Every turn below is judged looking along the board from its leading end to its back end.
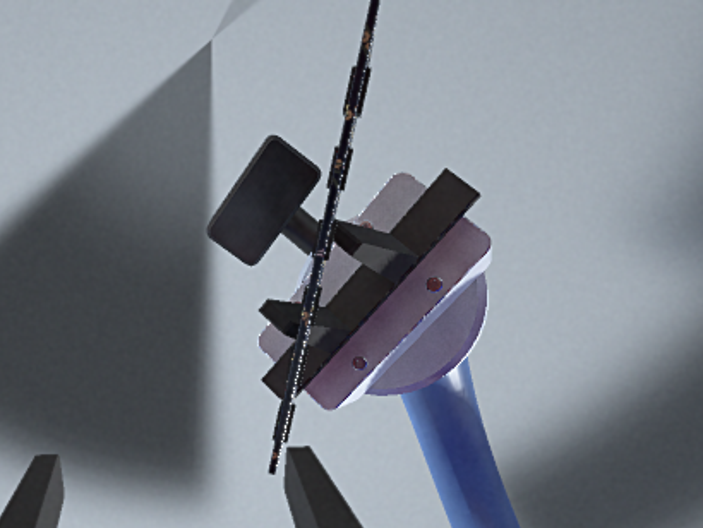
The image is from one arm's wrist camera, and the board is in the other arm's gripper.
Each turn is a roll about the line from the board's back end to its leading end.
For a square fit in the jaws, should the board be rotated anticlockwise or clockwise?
clockwise
